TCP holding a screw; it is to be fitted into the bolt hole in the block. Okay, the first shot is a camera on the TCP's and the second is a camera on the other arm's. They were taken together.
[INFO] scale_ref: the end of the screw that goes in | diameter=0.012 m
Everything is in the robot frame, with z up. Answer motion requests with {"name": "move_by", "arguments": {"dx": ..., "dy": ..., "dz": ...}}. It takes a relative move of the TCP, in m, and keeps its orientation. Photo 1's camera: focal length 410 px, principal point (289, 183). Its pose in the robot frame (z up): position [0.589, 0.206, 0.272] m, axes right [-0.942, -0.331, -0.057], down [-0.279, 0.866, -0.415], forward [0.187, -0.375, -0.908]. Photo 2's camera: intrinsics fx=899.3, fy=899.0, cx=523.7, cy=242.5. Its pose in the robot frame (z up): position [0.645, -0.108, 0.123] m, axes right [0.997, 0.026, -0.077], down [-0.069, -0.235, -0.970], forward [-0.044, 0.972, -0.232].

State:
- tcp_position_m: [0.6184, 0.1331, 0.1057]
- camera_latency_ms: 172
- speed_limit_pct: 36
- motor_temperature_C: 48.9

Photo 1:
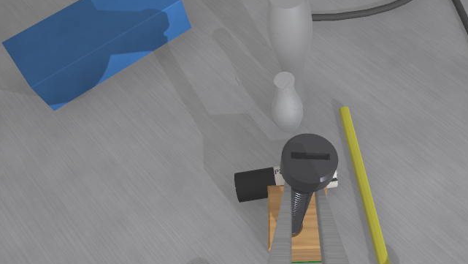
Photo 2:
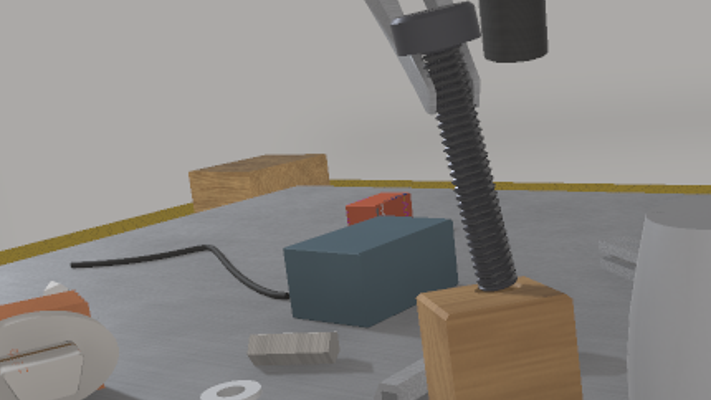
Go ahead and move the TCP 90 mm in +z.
{"name": "move_by", "arguments": {"dx": 0.0000, "dy": 0.0000, "dz": 0.0900}}
